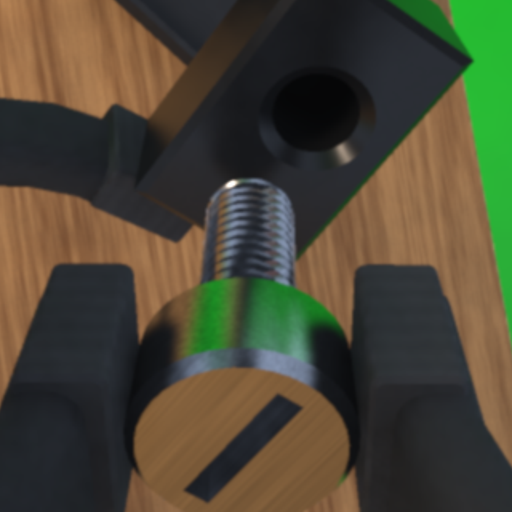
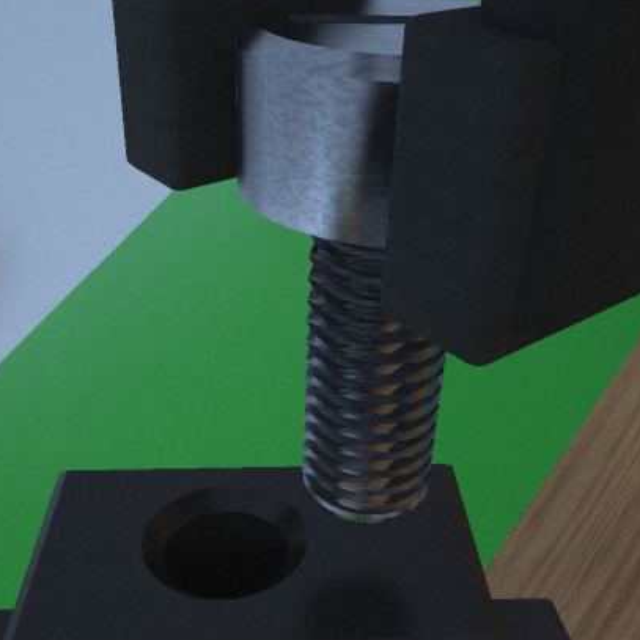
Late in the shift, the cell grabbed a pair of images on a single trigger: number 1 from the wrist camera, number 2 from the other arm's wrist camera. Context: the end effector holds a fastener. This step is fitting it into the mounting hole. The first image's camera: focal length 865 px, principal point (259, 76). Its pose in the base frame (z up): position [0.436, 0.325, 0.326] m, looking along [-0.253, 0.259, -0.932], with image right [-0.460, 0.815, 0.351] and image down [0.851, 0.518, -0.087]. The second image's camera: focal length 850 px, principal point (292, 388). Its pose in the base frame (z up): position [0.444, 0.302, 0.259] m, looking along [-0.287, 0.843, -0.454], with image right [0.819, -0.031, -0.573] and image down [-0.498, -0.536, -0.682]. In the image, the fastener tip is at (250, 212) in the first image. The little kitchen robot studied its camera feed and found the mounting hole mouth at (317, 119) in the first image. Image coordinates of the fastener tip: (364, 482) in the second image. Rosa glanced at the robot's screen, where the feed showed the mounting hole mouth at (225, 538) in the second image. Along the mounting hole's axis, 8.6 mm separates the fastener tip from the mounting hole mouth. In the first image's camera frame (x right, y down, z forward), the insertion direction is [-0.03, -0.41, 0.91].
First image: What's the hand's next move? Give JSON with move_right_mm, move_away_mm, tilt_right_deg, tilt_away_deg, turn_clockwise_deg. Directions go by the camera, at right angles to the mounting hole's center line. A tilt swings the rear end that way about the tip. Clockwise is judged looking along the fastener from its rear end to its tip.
{"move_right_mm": 10.6, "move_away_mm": -8.7, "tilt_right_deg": 2, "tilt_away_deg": 0, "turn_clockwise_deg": 0}

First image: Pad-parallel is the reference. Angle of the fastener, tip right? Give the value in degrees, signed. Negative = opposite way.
0
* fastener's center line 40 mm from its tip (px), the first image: (241, 446)
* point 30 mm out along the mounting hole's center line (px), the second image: (207, 263)
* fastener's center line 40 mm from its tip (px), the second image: (404, 26)
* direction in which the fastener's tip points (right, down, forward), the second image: [-0.02, 0.83, 0.56]
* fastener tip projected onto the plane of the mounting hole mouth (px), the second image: (361, 550)
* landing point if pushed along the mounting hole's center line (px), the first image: (249, 179)
